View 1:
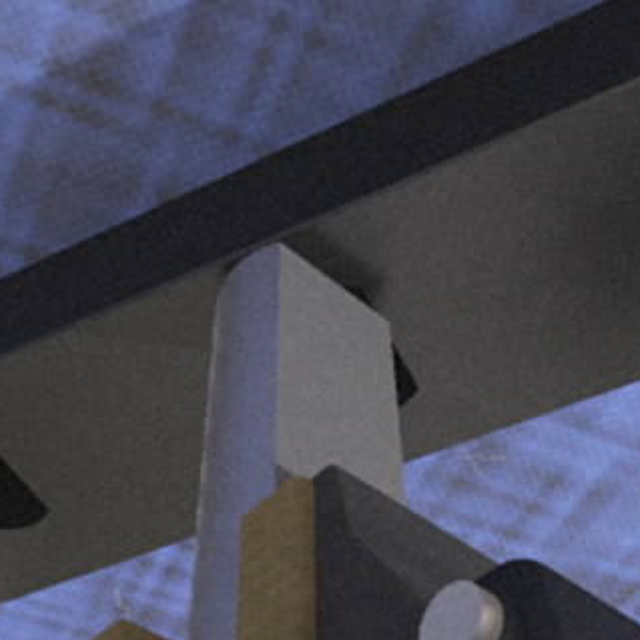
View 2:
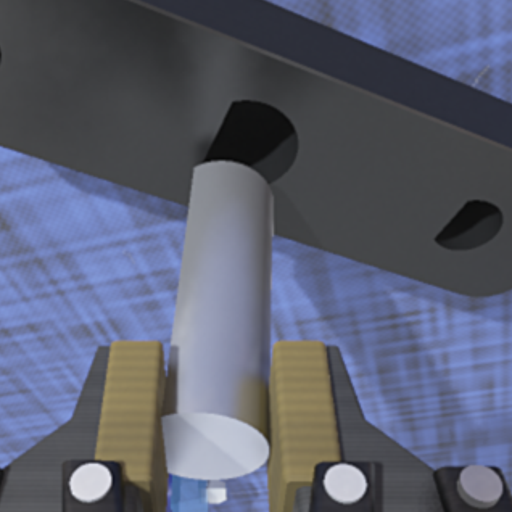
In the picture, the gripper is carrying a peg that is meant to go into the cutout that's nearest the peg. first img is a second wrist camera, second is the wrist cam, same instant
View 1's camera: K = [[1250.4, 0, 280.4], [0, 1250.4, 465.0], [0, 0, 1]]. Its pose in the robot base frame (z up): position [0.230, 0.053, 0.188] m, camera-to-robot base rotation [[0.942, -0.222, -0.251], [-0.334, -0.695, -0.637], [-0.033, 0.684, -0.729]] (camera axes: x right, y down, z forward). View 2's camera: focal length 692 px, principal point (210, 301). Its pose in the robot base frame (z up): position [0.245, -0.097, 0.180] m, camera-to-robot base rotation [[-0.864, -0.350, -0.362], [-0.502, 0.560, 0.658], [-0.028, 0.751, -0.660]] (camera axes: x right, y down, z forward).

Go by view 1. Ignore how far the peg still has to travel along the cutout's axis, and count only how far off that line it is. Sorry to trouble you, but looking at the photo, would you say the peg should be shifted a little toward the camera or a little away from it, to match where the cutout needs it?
away
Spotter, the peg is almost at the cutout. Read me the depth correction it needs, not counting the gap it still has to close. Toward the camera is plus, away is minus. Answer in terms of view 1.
-9.0 mm
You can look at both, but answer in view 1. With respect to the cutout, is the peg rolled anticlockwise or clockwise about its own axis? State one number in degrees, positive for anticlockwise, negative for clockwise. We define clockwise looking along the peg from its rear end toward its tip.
+22
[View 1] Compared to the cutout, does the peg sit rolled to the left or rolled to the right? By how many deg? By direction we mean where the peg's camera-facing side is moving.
22° left
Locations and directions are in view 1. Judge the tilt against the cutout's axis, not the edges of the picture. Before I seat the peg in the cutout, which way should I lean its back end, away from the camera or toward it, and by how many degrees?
Away from the camera, by 2 degrees.
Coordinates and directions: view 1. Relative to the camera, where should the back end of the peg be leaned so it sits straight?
Away from the camera
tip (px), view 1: (302, 315)
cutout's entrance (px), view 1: (344, 358)
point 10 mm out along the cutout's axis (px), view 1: (345, 415)
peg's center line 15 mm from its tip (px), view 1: (303, 402)
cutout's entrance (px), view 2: (244, 147)
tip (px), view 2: (223, 201)
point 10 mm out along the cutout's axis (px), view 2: (244, 182)
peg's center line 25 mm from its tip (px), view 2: (214, 300)
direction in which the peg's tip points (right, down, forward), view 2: [0.07, -0.75, 0.65]
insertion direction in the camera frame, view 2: [0.03, -0.75, 0.66]
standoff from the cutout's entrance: 4.1 mm
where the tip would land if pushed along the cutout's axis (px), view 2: (223, 187)
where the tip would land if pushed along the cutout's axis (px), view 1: (303, 293)
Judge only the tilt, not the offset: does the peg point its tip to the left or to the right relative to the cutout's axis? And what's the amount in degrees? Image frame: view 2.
2° right
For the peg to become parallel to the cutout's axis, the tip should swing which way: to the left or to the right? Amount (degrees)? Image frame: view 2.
2° left
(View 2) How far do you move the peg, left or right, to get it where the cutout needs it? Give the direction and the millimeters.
3.8 mm right
